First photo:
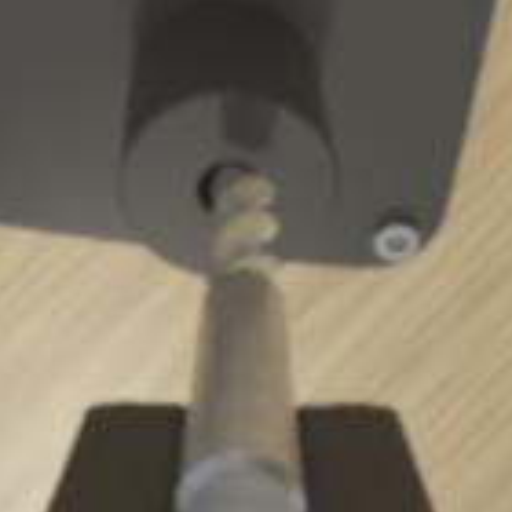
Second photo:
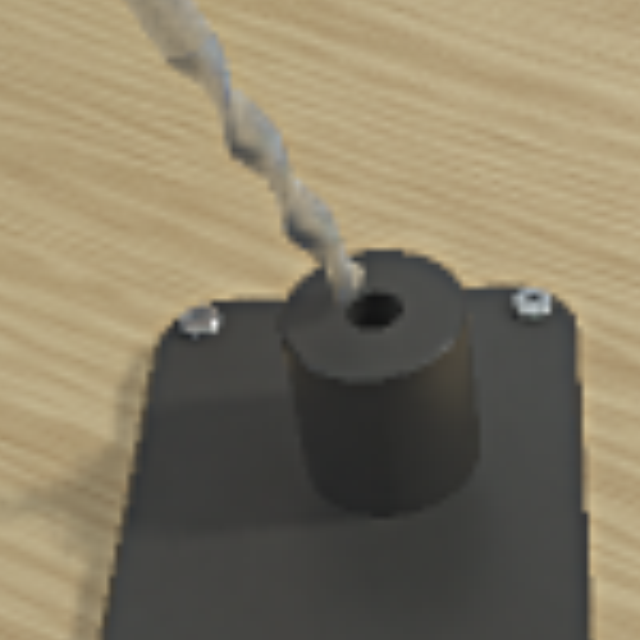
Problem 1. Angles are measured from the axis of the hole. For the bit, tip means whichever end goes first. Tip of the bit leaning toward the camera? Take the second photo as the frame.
No
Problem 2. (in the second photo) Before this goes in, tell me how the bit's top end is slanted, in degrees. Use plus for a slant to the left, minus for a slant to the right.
+18°
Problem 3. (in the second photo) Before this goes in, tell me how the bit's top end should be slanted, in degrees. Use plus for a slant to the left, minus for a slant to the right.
-18°
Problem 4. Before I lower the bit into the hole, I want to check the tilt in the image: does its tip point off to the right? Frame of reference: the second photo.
Yes
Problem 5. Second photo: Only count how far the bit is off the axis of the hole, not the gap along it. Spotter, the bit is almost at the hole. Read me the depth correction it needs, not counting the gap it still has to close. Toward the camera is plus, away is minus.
+1.2 mm
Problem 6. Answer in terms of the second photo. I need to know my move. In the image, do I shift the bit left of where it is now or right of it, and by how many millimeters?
Right of it, 2.1 mm
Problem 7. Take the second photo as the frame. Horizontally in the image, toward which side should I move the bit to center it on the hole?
The right.
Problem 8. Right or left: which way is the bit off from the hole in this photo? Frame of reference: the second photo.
It's off to the left.
